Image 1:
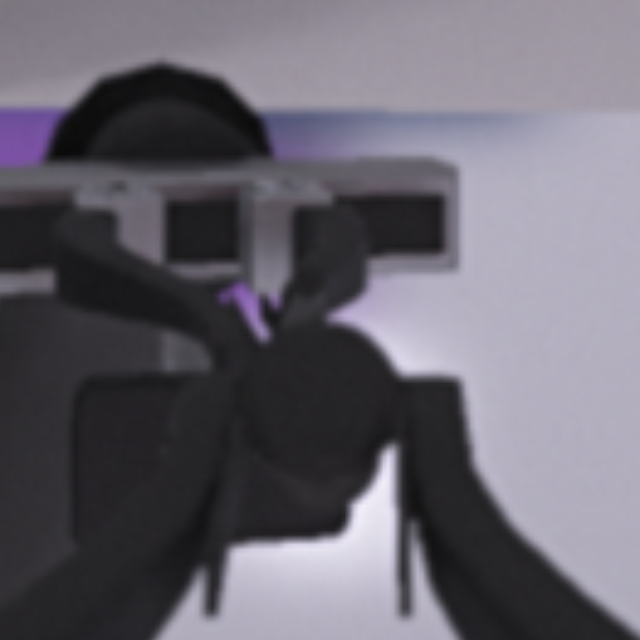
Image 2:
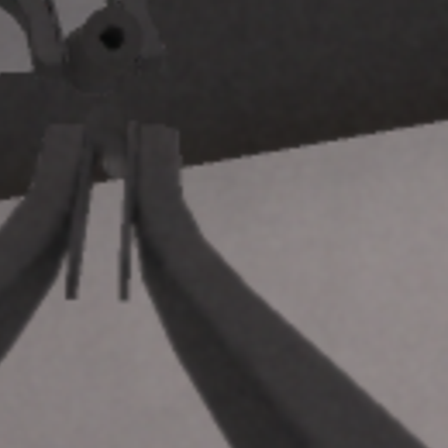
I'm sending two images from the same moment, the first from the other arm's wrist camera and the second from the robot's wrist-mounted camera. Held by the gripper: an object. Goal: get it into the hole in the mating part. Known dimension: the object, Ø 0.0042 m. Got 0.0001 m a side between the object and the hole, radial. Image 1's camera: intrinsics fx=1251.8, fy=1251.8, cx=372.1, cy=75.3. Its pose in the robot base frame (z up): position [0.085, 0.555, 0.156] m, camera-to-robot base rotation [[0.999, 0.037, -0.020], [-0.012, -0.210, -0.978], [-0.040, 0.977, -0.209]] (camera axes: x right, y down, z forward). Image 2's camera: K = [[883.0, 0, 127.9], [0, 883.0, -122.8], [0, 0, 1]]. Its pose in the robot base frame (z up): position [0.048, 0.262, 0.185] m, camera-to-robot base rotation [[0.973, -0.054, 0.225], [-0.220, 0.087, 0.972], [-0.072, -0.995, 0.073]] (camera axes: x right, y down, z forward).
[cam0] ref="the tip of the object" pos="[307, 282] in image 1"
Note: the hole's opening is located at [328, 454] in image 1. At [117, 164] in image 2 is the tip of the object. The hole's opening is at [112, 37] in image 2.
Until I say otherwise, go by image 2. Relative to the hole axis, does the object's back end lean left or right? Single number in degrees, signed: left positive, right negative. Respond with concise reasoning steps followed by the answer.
Leading end at [117, 164]
50 mm back along its center line: [104, 125]
If it were straight, that would be at [200, 129]
The difference has a component of 93.9 px left
At about 9.08 px/mm, that's 93.9 / 9.08 = 10.3 mm
Its back end leans asin(10.3 / 50) = 12° that way, so its leading end points right
Final answer: +12
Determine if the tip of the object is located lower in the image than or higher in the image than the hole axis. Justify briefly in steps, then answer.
Leading end at [117, 164], hole at [112, 37]
Gap along the axis ≈ 11.6 mm
Pushed straight in, it lands at [105, 169]
Its miss has a component of 132.2 px down in the image
Scale that way ≈ 5.79 px/mm
Offset = 132.2 / 5.79 = 22.8 mm
Final answer: Lower
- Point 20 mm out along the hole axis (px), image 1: [333, 491]
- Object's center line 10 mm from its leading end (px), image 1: [295, 310]
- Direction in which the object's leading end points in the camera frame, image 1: [0.21, -0.50, -0.84]
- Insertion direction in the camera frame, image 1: [0.00, -0.48, -0.88]
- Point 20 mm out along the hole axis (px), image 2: [134, 11]
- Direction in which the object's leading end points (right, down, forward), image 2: [0.02, 0.38, 0.92]
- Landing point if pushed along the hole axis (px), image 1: [303, 247]
